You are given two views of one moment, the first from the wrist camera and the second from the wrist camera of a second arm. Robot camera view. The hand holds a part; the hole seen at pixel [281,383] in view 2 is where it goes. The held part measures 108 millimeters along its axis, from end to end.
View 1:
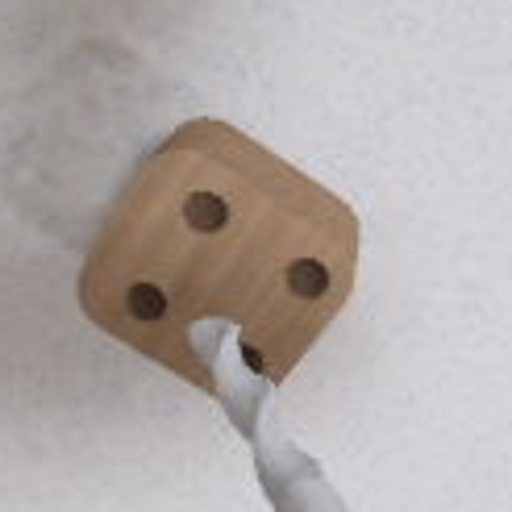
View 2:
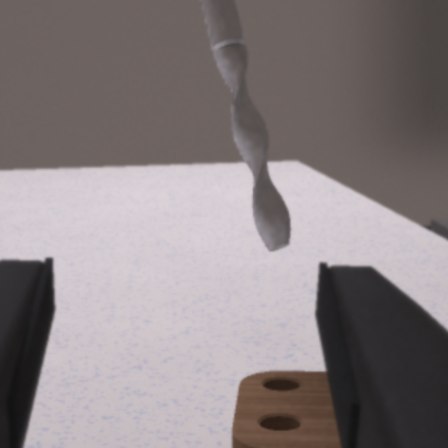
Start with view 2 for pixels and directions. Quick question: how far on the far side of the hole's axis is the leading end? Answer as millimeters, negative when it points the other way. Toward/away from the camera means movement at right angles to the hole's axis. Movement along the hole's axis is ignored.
-17
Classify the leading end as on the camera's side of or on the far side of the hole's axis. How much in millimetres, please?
Camera's side, 17 mm
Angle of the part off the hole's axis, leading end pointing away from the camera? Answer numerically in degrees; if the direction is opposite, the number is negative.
-20
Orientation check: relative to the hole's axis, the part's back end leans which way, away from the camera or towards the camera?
Away
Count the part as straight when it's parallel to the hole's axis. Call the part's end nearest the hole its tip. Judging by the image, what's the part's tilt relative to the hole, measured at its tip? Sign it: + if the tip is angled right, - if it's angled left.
13°
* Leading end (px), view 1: x=212, y=327
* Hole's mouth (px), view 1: x=306, y=279
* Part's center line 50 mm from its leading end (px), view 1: x=285, y=466
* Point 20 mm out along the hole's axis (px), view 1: x=297, y=317
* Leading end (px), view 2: x=279, y=247
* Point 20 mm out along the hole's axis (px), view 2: x=280, y=316
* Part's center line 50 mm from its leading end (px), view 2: x=237, y=79
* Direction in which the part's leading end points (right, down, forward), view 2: [0.22, 0.93, -0.28]
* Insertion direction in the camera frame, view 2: [0.02, 1.00, 0.07]
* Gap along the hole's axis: 44 mm
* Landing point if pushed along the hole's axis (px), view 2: x=281, y=404
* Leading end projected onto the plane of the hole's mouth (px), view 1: x=246, y=241
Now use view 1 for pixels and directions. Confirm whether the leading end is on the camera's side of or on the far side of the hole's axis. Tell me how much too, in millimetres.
Camera's side, 5 mm
